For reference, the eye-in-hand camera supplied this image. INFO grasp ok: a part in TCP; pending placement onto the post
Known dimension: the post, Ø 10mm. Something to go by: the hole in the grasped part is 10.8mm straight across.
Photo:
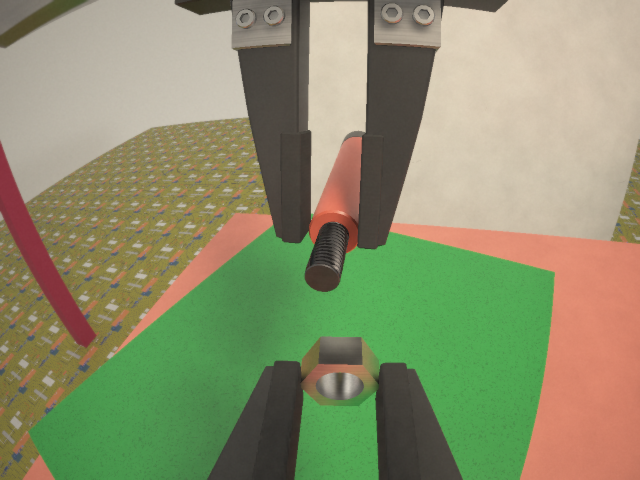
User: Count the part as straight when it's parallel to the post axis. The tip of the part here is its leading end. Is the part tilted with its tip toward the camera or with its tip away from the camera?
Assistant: It's tilted 4° with its tip away from the camera.
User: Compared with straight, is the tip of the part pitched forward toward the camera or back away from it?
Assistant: The tip is pitched back away from the camera.
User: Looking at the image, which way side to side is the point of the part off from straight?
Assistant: Left
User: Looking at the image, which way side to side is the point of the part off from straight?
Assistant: Left
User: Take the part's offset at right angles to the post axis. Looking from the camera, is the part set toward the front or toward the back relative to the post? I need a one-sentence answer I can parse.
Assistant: It is set toward the back.
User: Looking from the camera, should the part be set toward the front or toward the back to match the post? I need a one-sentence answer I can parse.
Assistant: It should be set toward the front.
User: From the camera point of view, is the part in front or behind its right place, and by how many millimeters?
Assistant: Behind, 7 mm
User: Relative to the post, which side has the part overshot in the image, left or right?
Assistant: Right
